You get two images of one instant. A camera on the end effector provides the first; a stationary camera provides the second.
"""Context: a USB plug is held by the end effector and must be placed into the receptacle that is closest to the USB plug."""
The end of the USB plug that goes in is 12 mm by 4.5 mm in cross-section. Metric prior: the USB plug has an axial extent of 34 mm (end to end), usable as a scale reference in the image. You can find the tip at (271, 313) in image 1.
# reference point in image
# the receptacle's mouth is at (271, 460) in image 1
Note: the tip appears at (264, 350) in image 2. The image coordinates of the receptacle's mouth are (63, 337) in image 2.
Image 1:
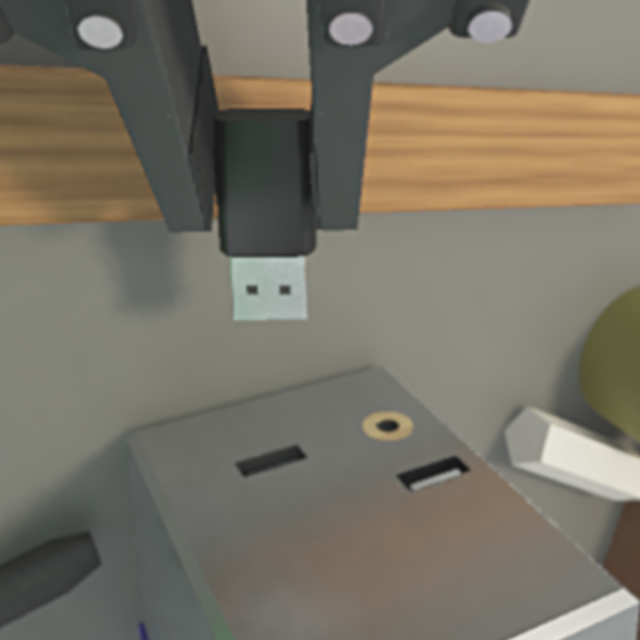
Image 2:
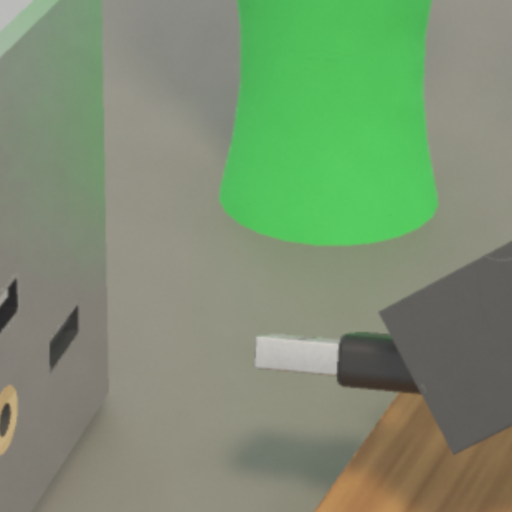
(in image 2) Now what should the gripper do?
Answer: Tilt the USB plug's tail end 3° toward the bottom of the picture, pivoting on its tip. Roll it 27° counterclockwise, as seen from its tail end. Move the USB plug 3 mm toward the bottom of the picture and 1 mm to the far side. Then guide it straight in.
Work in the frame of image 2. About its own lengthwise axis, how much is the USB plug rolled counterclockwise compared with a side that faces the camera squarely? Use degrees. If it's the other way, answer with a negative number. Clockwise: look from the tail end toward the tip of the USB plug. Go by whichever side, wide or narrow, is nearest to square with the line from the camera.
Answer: 3
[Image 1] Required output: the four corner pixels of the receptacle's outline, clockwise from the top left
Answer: (234, 463), (297, 444), (308, 458), (243, 478)
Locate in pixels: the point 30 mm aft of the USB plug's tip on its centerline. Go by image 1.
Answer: (264, 142)
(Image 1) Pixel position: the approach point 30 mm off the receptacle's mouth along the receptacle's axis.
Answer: (265, 308)
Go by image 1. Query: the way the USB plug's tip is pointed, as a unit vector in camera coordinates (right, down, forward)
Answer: [0.00, 0.94, 0.35]
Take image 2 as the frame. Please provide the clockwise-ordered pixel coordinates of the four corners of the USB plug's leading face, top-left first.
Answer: (255, 335), (274, 333), (272, 365), (253, 368)
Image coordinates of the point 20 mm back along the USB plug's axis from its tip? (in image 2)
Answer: (404, 363)
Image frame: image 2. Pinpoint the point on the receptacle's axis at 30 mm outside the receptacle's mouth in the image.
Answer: (262, 368)
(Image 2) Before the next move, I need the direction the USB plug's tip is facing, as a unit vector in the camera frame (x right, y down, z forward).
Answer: [-0.95, -0.06, 0.31]
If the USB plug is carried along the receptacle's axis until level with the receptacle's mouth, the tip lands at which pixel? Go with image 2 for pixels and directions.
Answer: (63, 320)
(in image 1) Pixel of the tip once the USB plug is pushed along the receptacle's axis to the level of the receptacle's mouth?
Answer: (277, 469)
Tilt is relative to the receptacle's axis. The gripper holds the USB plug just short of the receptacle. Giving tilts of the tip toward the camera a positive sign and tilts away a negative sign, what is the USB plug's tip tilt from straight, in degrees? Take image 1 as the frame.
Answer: -3°
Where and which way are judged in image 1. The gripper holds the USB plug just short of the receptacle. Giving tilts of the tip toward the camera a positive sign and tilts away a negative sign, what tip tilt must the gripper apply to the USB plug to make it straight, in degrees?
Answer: +3°
